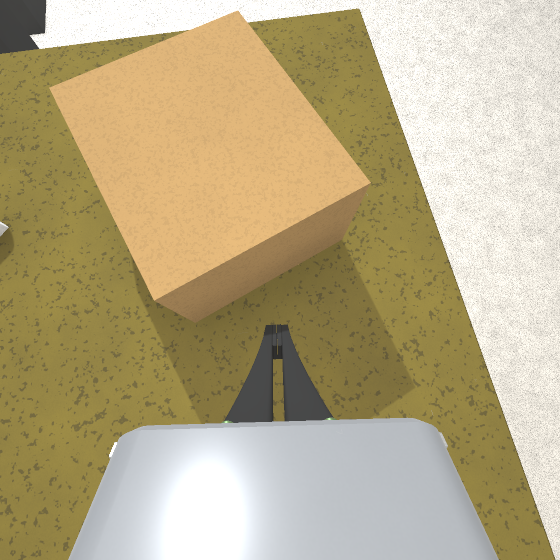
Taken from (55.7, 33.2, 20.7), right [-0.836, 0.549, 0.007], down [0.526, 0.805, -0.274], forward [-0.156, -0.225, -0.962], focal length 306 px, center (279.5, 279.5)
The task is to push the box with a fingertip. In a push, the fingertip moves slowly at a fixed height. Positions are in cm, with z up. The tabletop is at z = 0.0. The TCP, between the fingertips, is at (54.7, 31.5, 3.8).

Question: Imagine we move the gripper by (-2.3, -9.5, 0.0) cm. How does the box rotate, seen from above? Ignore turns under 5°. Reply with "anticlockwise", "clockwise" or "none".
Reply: none
